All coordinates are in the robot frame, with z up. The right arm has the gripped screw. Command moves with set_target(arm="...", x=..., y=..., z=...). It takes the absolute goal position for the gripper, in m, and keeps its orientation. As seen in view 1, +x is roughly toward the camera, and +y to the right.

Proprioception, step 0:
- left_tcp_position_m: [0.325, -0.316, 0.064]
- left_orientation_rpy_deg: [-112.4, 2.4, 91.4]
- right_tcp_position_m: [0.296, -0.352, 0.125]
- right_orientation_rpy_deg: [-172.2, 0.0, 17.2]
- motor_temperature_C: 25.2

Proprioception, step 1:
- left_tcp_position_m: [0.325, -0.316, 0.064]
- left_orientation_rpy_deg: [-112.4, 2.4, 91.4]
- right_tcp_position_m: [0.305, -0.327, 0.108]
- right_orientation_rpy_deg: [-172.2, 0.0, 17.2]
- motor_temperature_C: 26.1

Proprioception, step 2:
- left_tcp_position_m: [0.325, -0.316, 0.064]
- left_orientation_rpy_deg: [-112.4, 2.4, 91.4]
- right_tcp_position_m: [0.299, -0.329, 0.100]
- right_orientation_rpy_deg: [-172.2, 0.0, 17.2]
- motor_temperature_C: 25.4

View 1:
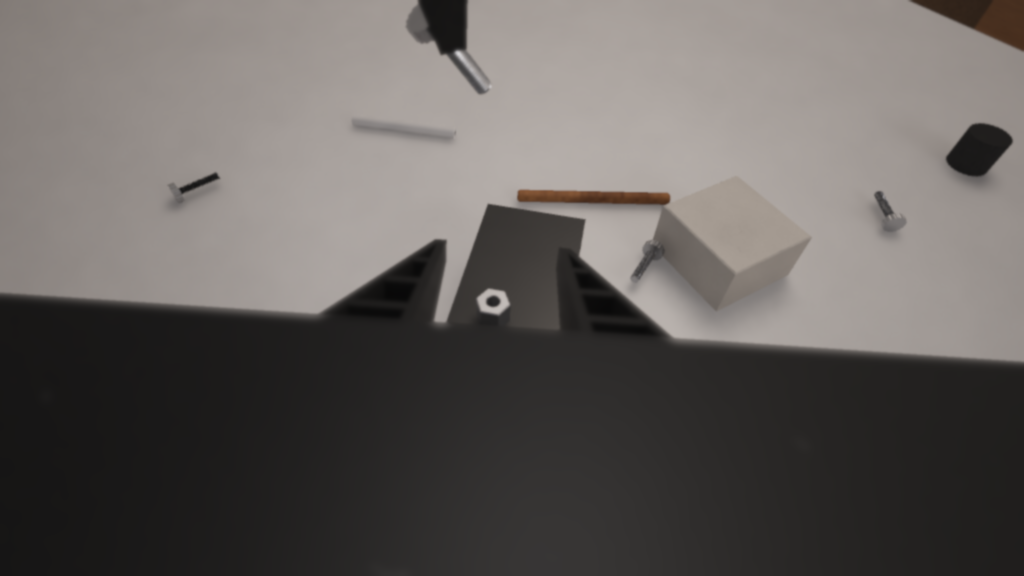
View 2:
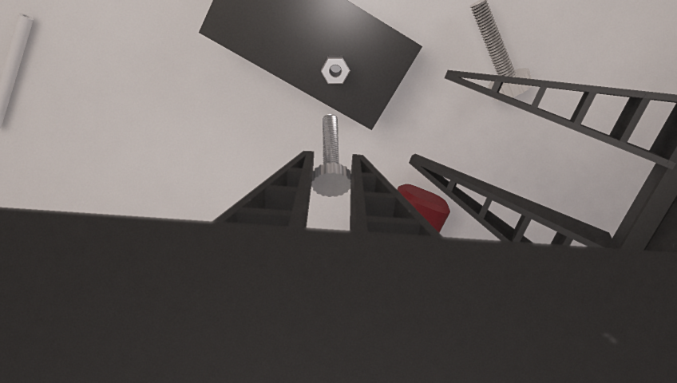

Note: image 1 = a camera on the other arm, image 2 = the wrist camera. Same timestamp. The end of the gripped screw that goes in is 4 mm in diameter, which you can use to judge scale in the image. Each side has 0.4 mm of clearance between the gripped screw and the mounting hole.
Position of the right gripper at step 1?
[0.305, -0.327, 0.108]
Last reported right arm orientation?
[-172.2, 0.0, 17.2]
